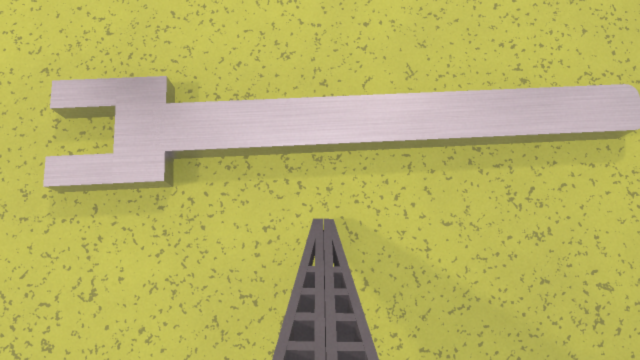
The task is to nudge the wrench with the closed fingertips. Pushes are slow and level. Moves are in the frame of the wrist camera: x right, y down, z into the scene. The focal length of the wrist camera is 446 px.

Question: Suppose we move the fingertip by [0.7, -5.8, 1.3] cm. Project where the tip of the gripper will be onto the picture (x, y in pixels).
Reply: [343, 59]

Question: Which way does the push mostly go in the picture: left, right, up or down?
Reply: up

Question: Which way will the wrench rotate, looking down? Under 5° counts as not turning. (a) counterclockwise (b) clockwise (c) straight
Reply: a

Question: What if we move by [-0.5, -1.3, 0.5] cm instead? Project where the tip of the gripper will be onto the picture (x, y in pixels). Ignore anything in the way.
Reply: [306, 186]

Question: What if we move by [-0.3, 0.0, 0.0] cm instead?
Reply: [313, 225]
